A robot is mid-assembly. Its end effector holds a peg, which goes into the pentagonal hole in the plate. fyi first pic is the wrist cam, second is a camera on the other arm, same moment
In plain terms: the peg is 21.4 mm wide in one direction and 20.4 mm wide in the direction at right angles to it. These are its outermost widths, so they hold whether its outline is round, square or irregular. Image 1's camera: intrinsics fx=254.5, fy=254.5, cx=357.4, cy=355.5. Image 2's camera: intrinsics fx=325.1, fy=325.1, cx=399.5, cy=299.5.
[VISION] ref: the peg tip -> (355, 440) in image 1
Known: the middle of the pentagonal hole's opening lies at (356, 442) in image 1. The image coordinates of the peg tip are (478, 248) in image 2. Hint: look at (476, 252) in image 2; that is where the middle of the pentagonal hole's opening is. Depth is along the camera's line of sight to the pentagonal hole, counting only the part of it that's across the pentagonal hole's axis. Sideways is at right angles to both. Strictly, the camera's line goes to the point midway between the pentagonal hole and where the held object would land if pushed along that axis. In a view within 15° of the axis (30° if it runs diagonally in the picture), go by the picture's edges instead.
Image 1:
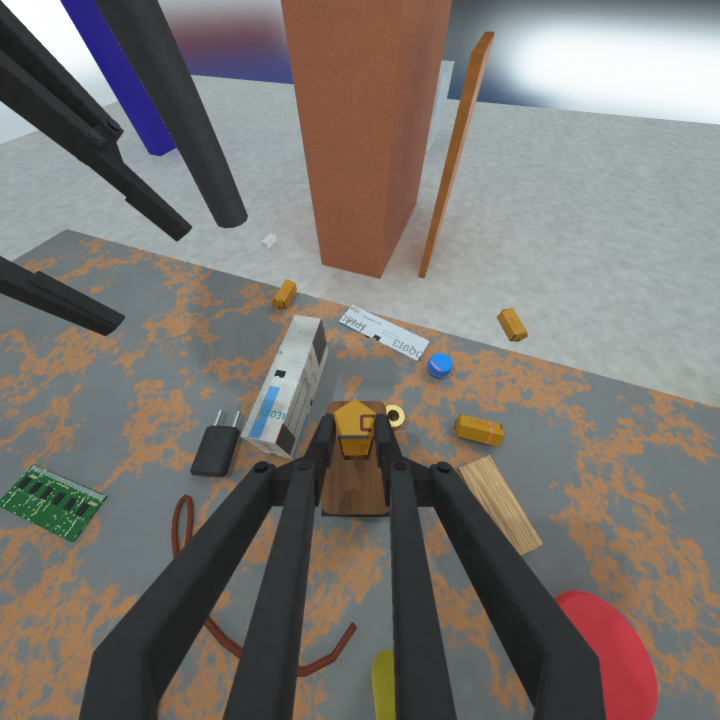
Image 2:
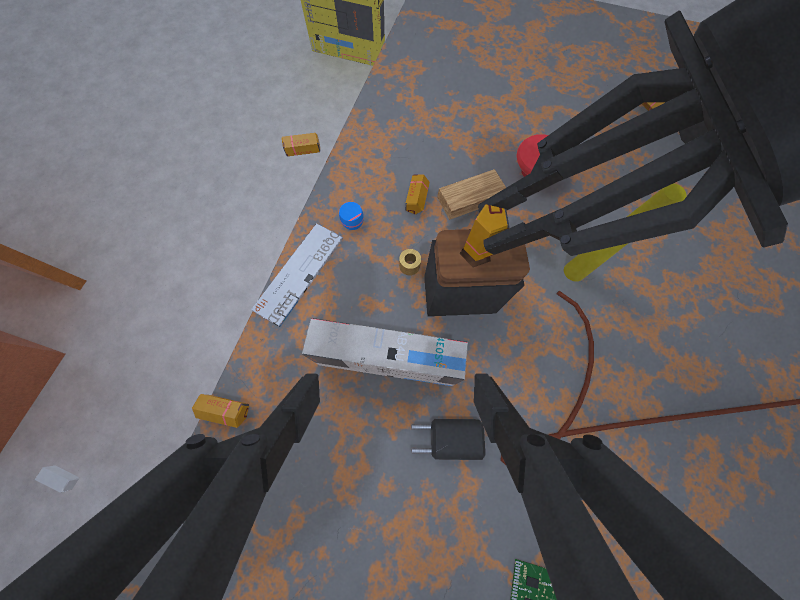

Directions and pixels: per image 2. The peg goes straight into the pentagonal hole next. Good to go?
Yes. It's lined up and straight, so slide it straight in.
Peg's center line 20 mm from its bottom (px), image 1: (355, 431)
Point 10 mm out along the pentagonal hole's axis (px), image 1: (355, 438)
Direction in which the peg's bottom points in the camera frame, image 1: [0.01, 0.53, 0.85]
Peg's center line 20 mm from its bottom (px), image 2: (485, 234)
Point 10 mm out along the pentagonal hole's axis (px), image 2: (479, 246)
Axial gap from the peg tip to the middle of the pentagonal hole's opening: 7 mm
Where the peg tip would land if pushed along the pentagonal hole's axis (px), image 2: (476, 252)
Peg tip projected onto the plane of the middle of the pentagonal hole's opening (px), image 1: (356, 443)
